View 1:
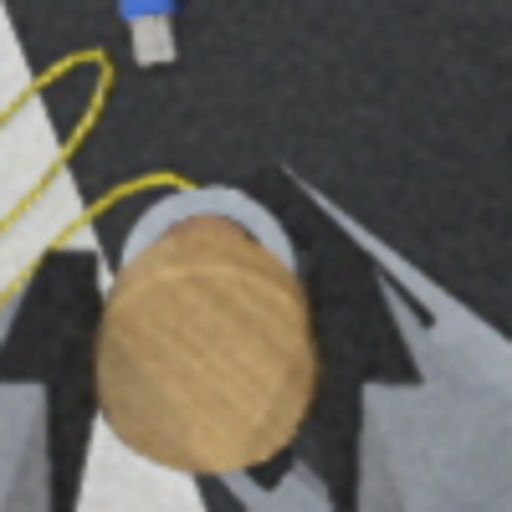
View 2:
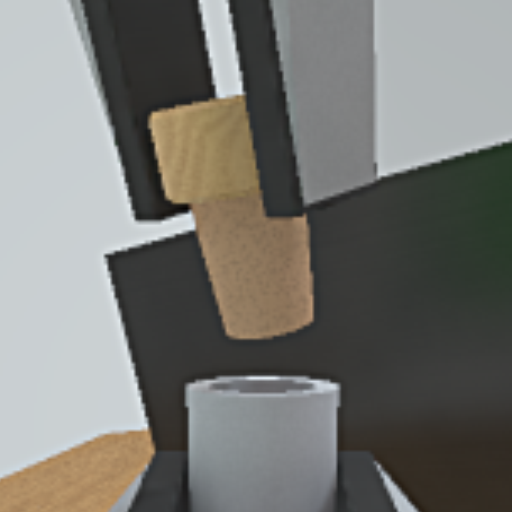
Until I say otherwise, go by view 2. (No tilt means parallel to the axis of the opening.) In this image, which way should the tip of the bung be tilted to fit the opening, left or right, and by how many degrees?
Left, 10 degrees
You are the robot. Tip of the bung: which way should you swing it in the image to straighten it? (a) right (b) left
b
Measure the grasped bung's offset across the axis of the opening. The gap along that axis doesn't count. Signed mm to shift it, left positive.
1.4 mm
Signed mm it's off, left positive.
-1.4 mm
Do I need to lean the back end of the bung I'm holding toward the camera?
No.
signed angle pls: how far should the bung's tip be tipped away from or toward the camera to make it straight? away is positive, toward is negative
-14°
